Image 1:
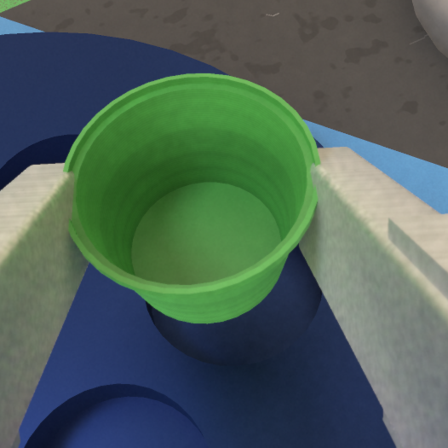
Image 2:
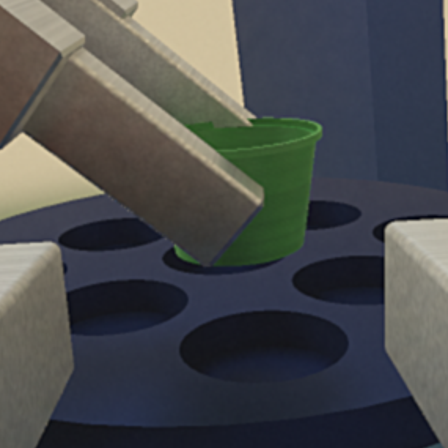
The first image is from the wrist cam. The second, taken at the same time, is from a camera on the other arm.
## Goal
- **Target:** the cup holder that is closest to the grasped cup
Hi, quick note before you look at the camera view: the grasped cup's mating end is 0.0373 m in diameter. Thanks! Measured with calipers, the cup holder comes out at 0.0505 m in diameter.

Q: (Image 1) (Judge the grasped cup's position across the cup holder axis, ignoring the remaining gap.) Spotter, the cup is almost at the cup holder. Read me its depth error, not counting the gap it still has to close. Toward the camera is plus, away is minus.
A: +5.2 mm

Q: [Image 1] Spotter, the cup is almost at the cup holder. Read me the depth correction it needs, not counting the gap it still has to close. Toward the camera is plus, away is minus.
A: -5.2 mm

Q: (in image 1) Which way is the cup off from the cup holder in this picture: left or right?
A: left

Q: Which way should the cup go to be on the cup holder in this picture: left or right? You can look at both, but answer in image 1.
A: right
